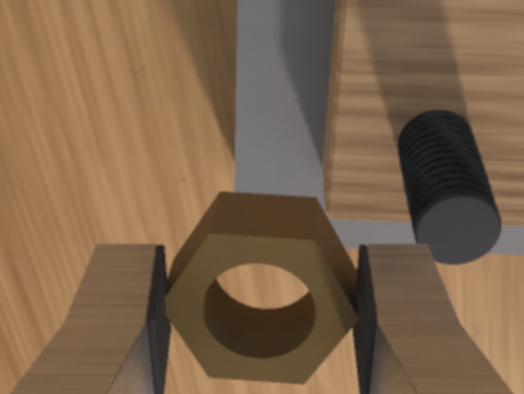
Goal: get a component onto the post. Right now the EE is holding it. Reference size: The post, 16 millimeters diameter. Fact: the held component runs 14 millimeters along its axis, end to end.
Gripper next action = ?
Swing the component's rear end 2° right and 6° away from the camera, pivoting on its leading end. Shift the component 32.7 mm right and 10.8 mm away from the camera. Then push it straight on.
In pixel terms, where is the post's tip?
[458, 231]
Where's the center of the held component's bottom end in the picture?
[265, 264]
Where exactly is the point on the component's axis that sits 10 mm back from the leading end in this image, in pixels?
[260, 299]
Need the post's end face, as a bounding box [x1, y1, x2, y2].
[417, 197, 499, 264]
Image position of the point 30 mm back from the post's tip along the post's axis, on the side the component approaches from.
[487, 343]
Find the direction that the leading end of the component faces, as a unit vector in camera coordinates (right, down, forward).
[0.07, -0.51, 0.86]
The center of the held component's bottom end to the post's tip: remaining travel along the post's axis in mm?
17.9 mm
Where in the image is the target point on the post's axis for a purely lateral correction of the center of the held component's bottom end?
[474, 293]
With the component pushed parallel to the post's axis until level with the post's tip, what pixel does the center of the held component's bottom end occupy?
[266, 204]
